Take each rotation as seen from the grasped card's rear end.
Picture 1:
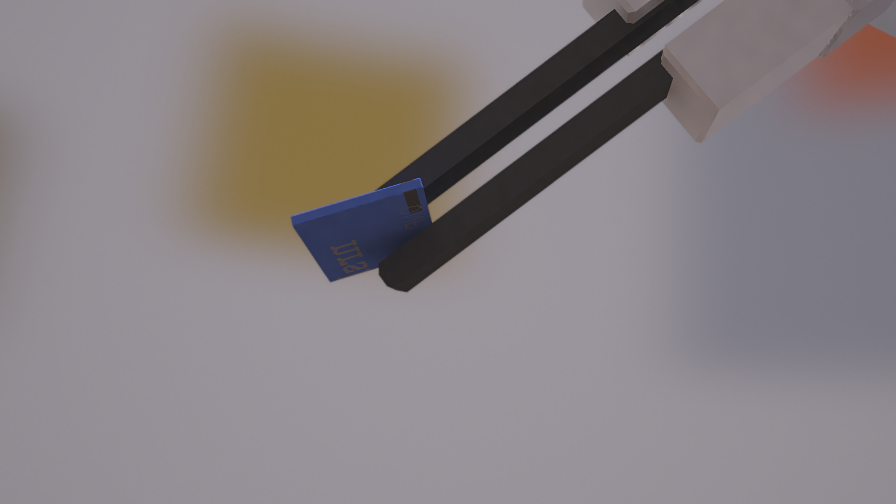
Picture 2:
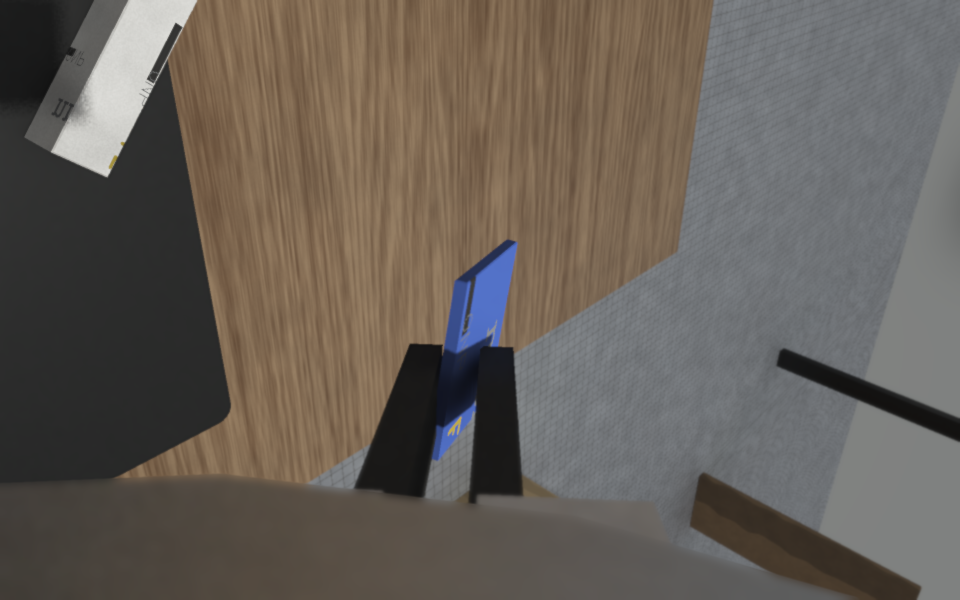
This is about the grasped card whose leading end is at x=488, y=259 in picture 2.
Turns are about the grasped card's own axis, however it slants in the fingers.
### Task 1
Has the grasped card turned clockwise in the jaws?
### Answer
no
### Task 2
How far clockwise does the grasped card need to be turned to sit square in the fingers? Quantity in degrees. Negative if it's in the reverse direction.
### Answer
19
